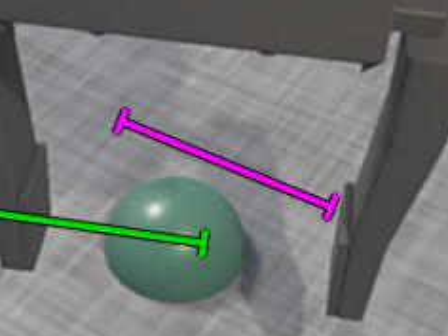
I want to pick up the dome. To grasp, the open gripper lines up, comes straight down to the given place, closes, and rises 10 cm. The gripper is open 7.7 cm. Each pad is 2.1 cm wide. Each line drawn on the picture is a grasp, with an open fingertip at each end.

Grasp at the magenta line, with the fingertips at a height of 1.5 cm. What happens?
The fingers miss it, and close on air.
